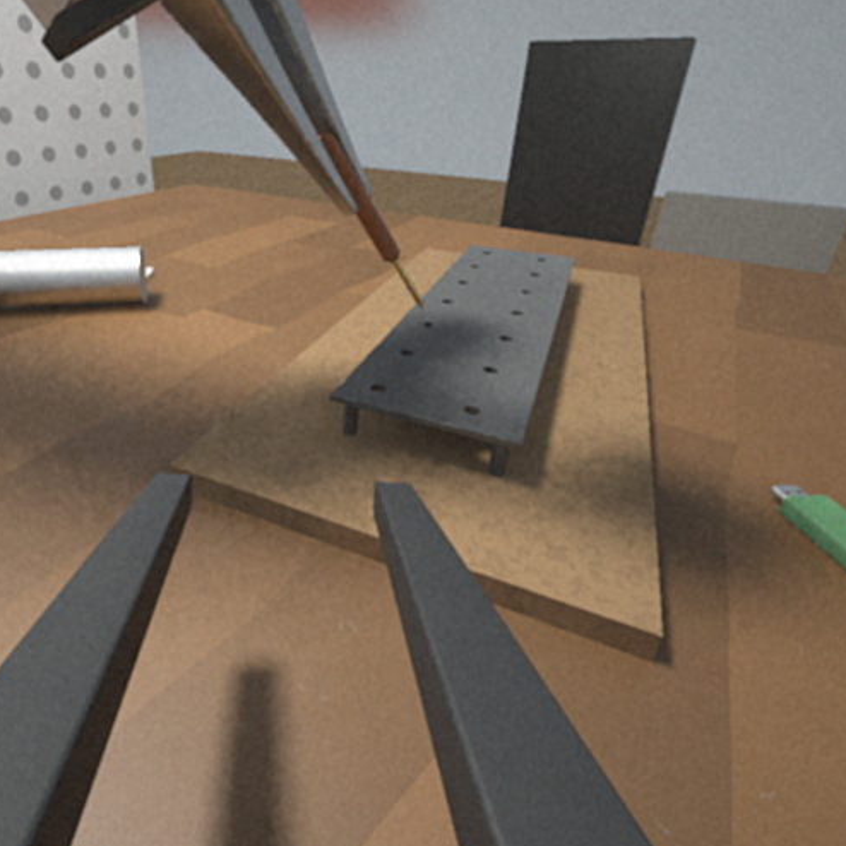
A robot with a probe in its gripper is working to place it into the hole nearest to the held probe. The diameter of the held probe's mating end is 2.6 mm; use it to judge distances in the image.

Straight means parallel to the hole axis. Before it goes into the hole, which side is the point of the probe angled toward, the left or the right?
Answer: It's angled toward the right.
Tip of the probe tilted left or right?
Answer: Right
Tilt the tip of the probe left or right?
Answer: Left
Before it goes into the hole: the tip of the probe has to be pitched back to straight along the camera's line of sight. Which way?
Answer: Toward the lens
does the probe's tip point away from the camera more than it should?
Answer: yes
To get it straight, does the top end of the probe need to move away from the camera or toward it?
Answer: Away
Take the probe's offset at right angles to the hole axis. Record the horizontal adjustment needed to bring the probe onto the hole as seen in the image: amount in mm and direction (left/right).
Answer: 4.5 mm left
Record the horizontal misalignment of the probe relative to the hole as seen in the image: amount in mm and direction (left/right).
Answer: 4.5 mm right
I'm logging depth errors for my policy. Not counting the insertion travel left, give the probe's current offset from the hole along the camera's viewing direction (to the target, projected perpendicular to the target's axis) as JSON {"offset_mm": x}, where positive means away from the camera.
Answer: {"offset_mm": 4.6}
